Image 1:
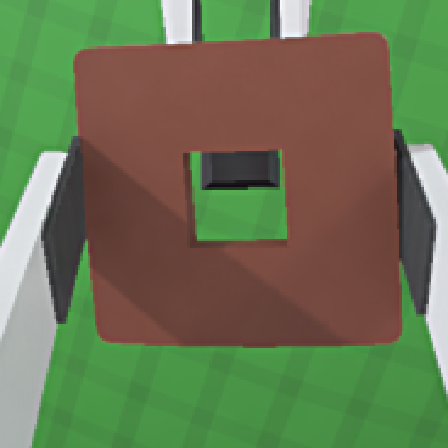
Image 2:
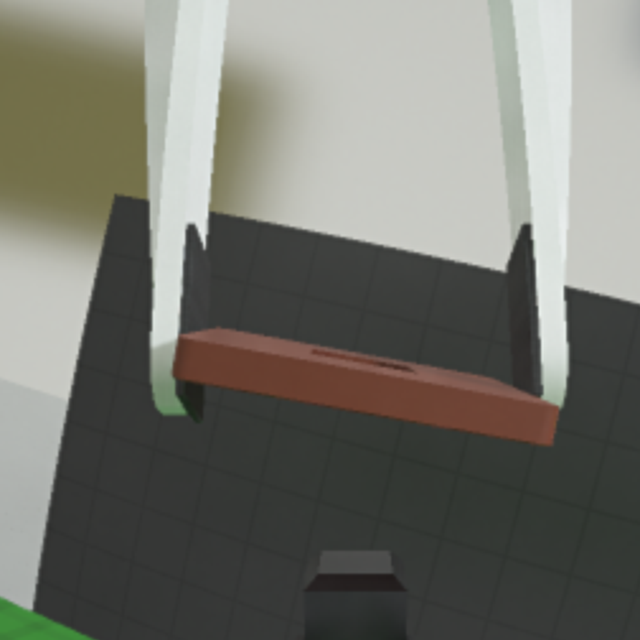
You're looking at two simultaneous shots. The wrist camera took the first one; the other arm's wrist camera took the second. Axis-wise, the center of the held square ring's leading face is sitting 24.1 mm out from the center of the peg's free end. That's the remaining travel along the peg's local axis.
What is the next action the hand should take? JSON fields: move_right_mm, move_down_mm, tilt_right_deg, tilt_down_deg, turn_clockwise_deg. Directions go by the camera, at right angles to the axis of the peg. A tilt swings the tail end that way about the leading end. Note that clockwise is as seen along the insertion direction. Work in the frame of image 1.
{"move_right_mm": 0.0, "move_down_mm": -3.3, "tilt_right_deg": 11, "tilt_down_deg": -2, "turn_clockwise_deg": 2}
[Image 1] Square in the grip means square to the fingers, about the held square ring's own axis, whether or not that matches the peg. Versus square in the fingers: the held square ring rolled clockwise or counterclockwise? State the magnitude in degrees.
counterclockwise, 2°
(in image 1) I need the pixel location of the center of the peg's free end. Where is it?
(239, 152)
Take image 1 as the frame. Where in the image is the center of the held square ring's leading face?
(240, 193)
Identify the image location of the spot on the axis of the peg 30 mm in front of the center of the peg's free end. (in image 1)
(241, 178)
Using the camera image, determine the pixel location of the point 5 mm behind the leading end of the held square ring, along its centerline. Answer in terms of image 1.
(234, 200)
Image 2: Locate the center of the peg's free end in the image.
(355, 561)
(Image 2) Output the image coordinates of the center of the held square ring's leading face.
(356, 395)
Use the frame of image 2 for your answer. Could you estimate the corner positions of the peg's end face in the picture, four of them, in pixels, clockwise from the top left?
(321, 551), (389, 551), (392, 573), (318, 573)
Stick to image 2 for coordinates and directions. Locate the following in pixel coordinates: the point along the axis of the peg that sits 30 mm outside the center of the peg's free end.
(355, 356)
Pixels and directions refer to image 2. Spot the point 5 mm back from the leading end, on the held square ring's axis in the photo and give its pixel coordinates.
(362, 361)
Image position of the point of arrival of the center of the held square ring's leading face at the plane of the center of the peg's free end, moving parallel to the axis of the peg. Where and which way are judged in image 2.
(356, 555)
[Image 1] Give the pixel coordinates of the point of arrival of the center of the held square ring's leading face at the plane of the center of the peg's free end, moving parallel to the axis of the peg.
(239, 170)
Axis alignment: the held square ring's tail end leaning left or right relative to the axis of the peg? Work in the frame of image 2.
right
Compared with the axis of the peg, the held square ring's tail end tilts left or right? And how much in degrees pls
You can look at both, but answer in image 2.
right, 11°
